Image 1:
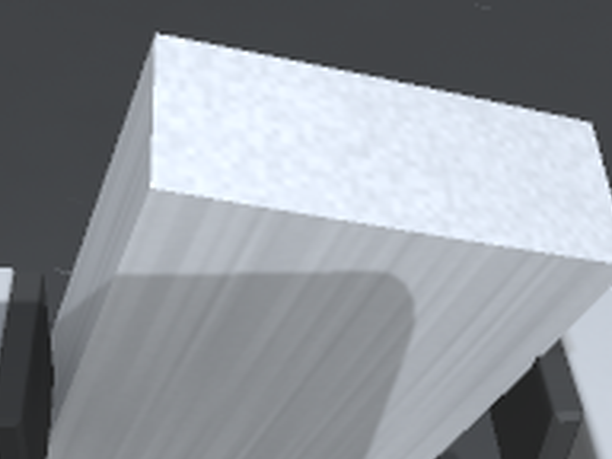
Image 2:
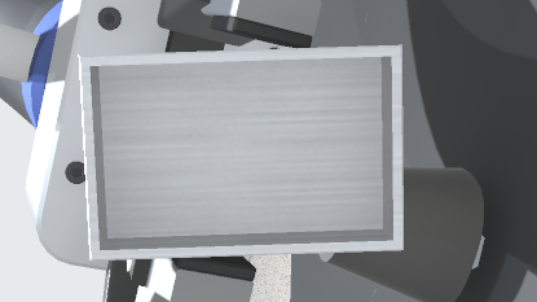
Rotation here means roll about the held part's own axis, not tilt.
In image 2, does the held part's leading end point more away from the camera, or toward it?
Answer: toward
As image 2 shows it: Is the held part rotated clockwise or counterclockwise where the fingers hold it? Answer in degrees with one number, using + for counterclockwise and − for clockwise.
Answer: 15
